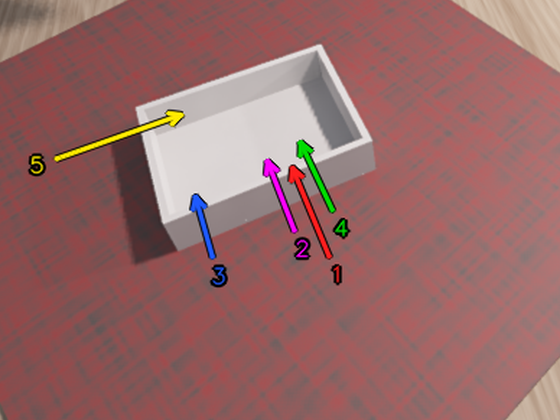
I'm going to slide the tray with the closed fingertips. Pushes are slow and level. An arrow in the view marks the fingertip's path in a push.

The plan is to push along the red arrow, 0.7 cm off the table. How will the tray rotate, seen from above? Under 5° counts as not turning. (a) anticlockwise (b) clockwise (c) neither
a
